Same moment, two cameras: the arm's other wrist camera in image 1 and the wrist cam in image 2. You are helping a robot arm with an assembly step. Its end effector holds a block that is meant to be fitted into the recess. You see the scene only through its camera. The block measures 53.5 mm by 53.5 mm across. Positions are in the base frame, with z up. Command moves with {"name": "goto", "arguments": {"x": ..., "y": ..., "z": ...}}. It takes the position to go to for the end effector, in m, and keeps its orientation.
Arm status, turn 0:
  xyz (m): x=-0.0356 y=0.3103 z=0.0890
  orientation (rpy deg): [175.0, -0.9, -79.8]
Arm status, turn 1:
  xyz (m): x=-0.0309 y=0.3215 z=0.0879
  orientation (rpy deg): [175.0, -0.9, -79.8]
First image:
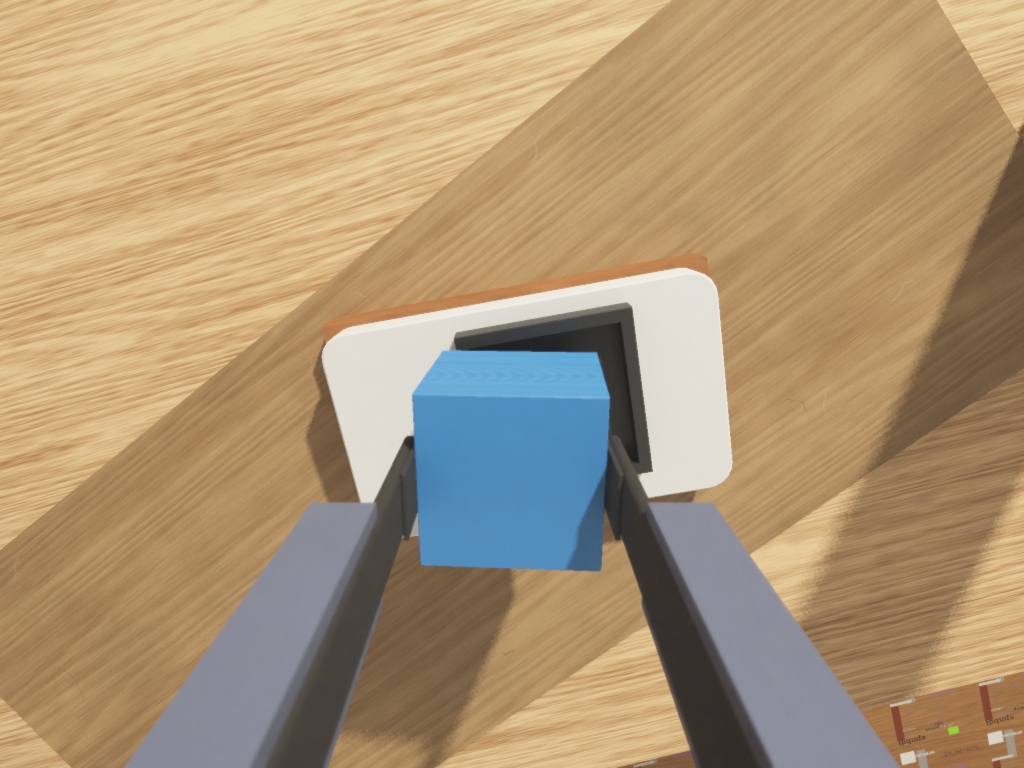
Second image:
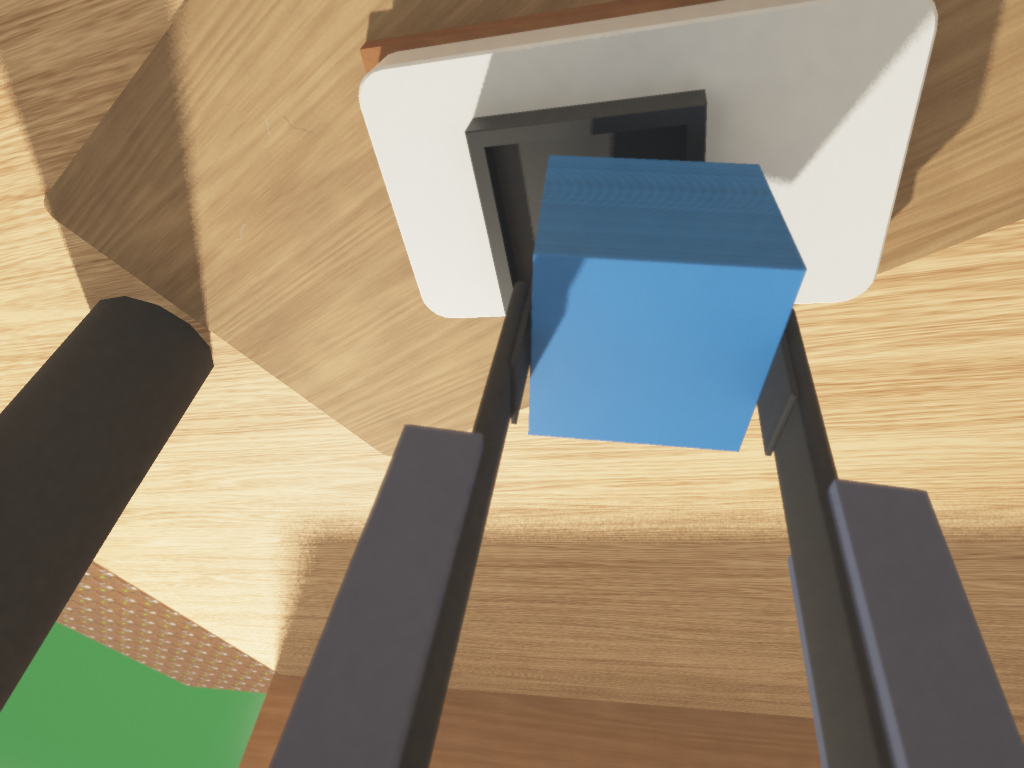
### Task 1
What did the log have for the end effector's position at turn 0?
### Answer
x=-0.0356 y=0.3103 z=0.0890

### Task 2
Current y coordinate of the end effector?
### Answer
0.3215 m

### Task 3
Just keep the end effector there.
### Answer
{"name": "goto", "arguments": {"x": -0.0309, "y": 0.3215, "z": 0.0879}}
